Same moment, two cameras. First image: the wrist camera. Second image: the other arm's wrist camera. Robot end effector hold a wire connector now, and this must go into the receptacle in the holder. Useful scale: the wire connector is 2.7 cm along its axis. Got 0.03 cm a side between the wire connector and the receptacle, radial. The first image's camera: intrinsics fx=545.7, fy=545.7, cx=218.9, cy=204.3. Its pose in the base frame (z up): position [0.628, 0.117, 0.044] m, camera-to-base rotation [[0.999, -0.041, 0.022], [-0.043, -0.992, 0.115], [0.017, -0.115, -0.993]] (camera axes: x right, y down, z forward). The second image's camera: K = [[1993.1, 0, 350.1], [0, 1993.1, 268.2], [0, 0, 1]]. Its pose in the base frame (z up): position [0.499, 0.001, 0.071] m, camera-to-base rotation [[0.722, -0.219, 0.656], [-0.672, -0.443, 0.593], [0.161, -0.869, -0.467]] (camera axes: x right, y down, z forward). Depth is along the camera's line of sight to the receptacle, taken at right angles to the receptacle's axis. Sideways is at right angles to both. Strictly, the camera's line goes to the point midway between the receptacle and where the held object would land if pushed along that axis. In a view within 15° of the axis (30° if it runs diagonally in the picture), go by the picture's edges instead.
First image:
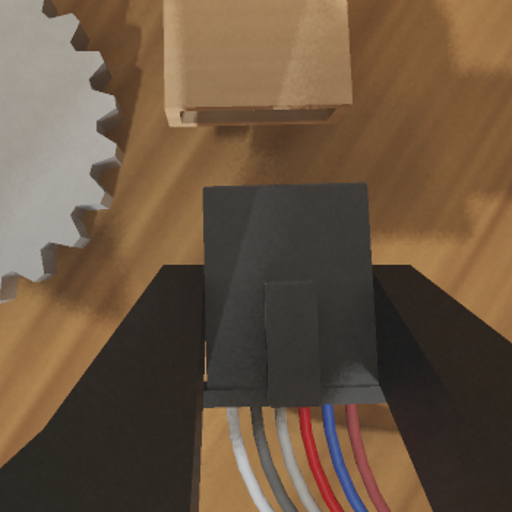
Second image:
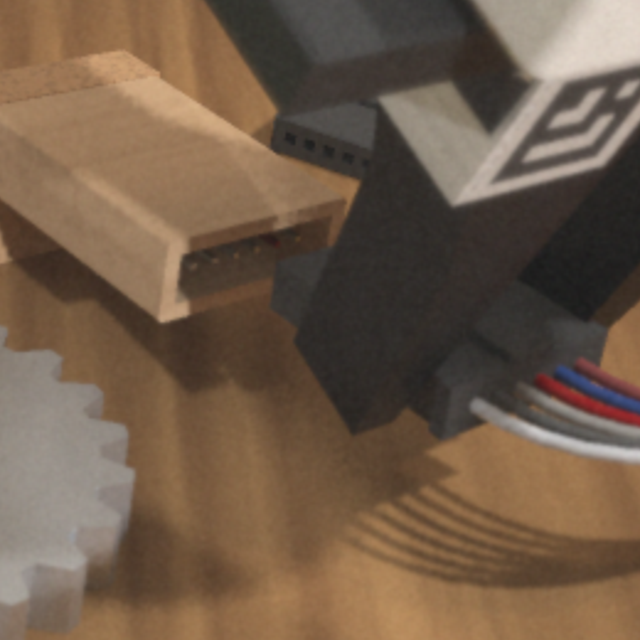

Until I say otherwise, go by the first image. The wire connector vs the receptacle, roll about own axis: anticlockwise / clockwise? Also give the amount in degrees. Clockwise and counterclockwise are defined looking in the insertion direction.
Anticlockwise, 1.0 degrees

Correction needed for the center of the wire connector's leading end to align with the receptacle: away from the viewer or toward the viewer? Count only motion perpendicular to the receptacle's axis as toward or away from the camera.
Away

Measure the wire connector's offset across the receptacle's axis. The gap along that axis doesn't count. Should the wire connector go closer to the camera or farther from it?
Farther

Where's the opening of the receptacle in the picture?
(256, 116)

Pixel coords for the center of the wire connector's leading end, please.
(282, 187)

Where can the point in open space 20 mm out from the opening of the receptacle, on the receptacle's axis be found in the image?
(261, 256)

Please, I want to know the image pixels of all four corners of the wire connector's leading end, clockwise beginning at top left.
(202, 186), (367, 181), (356, 188), (203, 192)

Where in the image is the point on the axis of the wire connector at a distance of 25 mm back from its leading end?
(290, 381)

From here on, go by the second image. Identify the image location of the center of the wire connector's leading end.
(345, 261)

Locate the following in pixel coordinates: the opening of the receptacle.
(255, 258)

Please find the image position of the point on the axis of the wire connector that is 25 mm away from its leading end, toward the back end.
(512, 373)

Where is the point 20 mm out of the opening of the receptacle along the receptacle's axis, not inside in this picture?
(376, 344)

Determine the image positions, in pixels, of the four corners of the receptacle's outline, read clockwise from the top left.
(181, 254), (332, 215), (324, 262), (174, 304)

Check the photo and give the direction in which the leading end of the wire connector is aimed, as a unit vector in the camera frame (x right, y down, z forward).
[-0.66, -0.45, 0.60]

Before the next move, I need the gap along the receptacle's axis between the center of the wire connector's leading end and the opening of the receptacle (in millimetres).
11.0 mm

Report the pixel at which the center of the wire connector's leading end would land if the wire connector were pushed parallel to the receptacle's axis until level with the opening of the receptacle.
(280, 216)

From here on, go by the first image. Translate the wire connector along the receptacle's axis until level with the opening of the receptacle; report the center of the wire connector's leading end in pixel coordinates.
(279, 106)
